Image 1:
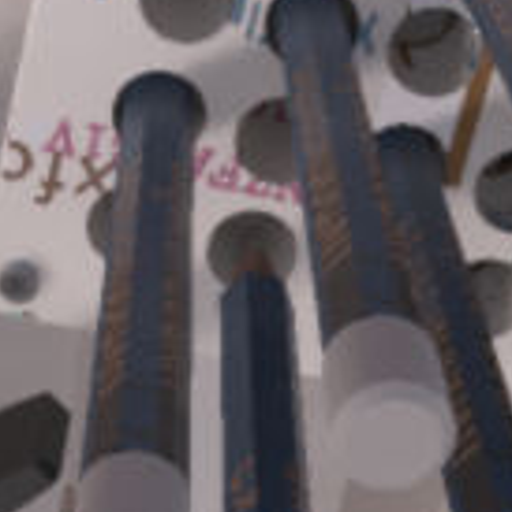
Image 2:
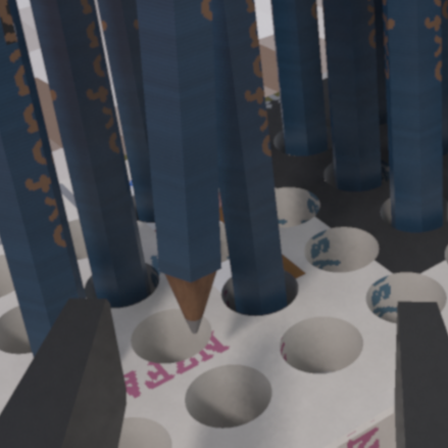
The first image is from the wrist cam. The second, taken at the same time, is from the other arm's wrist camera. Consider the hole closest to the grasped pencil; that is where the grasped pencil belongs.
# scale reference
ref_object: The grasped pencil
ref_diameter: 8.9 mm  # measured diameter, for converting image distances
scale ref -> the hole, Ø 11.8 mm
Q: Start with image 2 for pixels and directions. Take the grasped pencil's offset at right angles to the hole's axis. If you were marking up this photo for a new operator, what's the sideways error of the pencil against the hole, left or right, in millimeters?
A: Left, 3 mm

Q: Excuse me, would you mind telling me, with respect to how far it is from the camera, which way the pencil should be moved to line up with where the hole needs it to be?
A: Nearer the camera

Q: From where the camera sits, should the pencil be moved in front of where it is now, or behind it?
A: in front

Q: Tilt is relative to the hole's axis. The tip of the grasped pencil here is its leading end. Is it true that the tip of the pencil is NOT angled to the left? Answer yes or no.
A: no

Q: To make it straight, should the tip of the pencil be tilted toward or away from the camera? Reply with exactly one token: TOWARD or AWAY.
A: TOWARD

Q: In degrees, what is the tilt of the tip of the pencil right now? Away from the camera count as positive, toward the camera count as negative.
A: +5°

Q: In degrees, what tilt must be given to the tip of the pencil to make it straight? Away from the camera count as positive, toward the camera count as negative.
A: -5°
